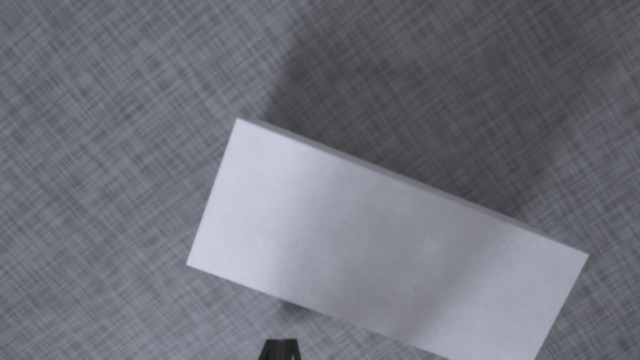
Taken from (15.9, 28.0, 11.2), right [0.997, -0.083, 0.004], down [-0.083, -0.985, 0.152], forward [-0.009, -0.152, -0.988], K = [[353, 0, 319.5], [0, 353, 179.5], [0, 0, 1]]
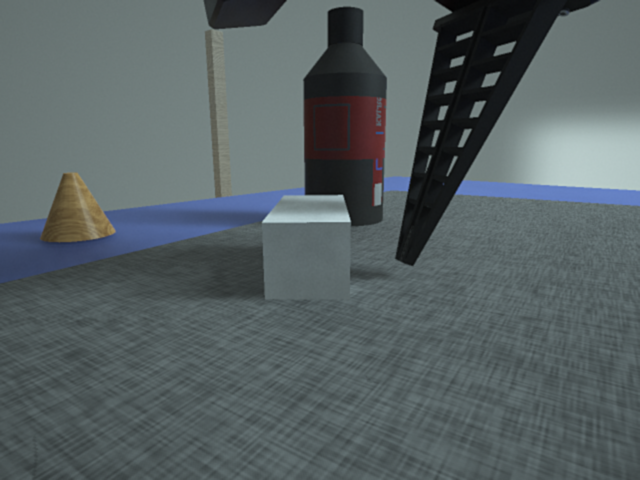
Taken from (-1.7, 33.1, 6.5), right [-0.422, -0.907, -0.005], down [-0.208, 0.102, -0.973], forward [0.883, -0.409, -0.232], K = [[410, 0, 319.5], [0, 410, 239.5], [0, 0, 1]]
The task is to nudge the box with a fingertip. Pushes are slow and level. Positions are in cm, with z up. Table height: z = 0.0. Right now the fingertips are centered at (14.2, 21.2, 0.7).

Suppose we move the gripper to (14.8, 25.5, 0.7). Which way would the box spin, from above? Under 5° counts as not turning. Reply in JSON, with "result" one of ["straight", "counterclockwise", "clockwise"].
{"result": "clockwise"}
